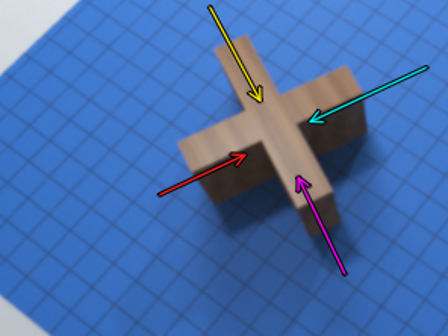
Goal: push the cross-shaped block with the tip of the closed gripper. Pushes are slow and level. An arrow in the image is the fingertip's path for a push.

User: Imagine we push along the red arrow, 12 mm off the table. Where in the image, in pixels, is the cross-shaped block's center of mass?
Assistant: [278, 137]

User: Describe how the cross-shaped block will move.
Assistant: It slides along with almost no turn.
